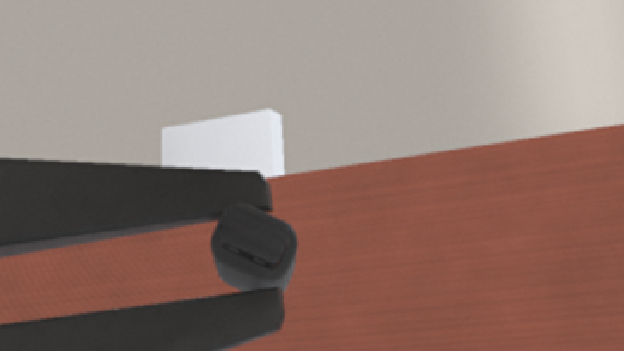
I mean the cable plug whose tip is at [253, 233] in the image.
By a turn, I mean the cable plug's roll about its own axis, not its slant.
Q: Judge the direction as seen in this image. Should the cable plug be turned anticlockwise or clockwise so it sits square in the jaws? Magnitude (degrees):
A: anticlockwise, 30°

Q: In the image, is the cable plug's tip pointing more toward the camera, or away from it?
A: toward

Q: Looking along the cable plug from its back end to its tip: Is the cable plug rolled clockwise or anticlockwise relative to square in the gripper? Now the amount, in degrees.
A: anticlockwise, 30°
